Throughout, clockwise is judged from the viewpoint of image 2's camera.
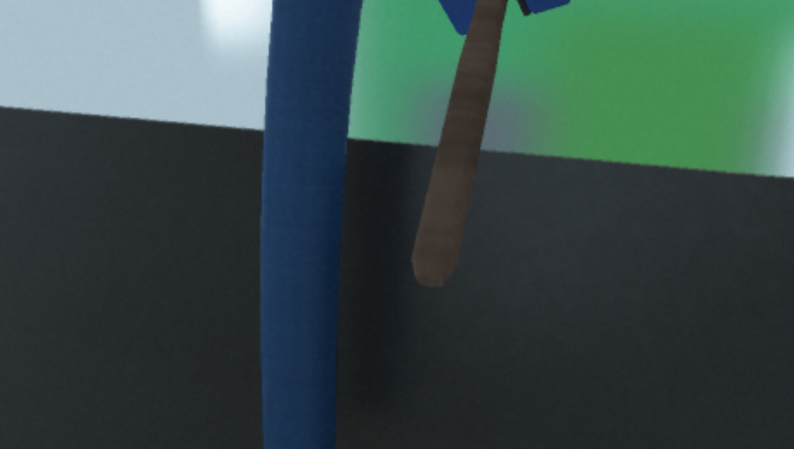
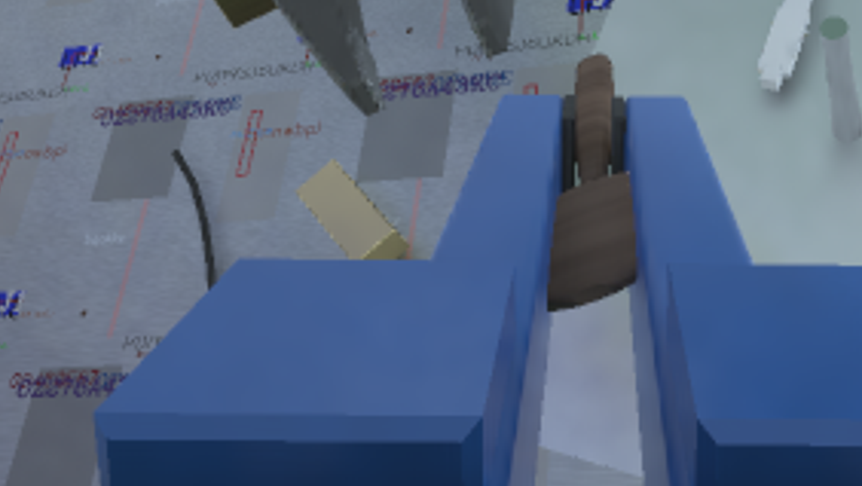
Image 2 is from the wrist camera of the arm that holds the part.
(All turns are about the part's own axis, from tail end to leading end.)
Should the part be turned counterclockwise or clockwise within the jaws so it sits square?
Clockwise
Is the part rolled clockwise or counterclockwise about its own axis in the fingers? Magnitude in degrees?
Counterclockwise, 22°
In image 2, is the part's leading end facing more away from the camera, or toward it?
Away
